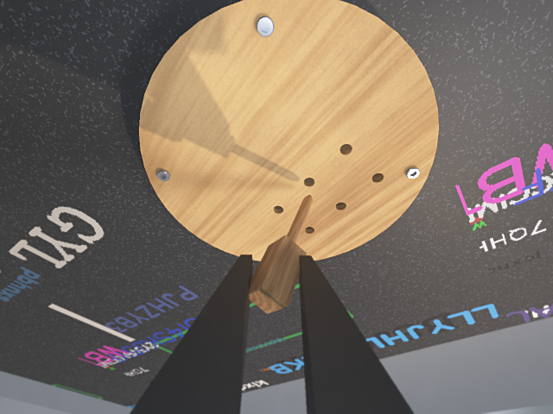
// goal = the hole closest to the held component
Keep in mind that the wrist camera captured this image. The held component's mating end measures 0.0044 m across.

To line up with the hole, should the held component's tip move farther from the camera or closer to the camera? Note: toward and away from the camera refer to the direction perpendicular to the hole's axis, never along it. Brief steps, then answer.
Tip at (309, 197), hole at (308, 182)
Gap along the axis ≈ 7.7 mm
Pushed straight in, it lands at (308, 187)
Its miss has a component of 4.4 px farther from the camera
Scale that way ≈ 1.78 px/mm
Offset = 4.4 / 1.78 = 2.5 mm
Final answer: Closer

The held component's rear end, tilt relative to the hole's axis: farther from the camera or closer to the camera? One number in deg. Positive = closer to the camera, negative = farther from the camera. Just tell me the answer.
4

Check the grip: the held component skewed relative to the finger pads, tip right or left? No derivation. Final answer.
Right

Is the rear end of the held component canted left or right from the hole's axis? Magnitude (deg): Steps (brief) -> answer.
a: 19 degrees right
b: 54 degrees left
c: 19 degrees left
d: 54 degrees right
Tip at (309, 197)
50 mm back along its center line: (269, 290)
If it were straight, that would be at (323, 299)
The difference has a component of 52.7 px left
At about 3.32 px/mm, that's 52.7 / 3.32 = 15.9 mm
Its rear end leans asin(15.9 / 50) = 19° that way, so its tip points right
Final answer: c

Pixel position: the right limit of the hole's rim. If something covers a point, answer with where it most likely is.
(314, 181)

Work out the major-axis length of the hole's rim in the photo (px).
11 px

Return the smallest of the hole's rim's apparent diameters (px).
9 px

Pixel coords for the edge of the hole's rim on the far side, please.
(309, 186)

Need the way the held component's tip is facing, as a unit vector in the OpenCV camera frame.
[0.33, -0.60, 0.73]

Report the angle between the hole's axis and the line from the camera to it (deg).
35 degrees

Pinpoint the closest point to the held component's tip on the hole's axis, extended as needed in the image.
(310, 192)
